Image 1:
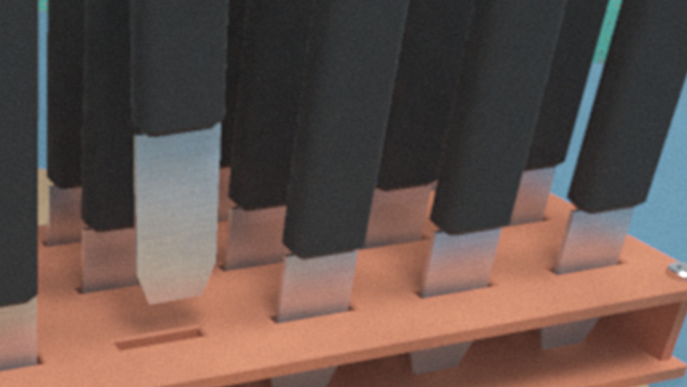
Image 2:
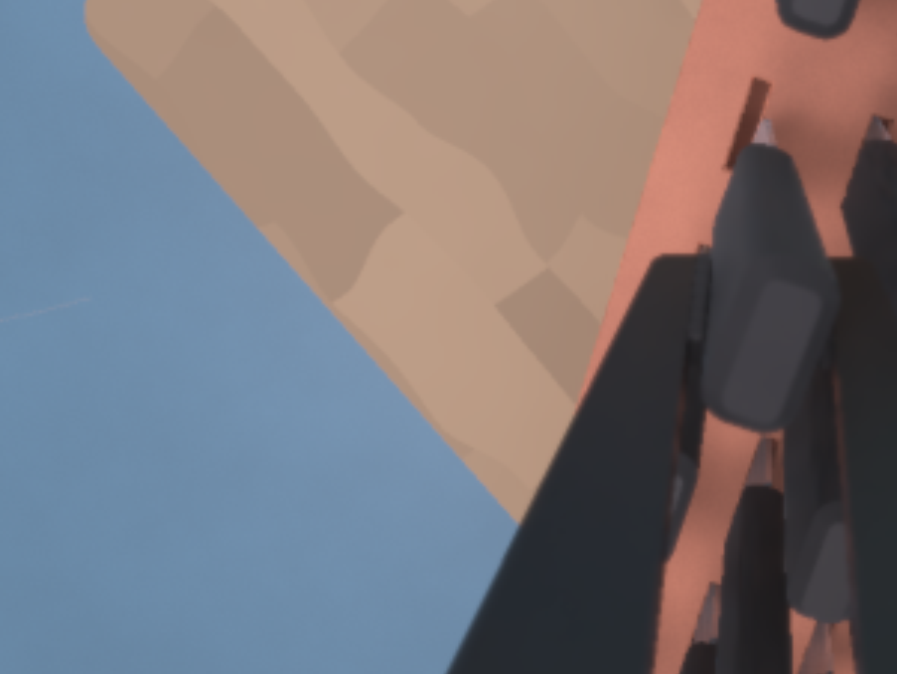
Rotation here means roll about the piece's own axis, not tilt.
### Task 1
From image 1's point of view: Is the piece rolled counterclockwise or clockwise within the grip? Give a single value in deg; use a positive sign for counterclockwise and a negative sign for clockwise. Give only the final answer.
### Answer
-19.5

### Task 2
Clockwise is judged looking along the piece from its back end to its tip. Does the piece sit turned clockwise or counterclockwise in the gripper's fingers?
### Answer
clockwise
